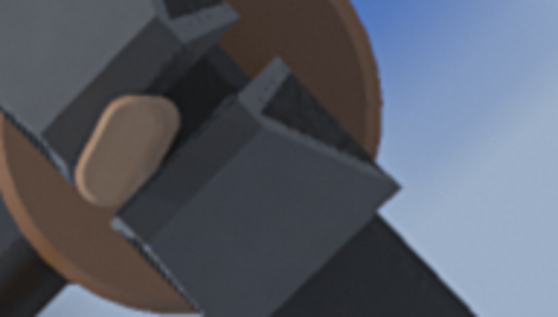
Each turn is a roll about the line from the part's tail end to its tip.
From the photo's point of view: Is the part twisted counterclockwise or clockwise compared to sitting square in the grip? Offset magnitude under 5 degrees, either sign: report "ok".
counterclockwise
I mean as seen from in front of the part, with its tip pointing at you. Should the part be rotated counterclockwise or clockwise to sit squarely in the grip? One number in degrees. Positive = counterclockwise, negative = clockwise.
-17
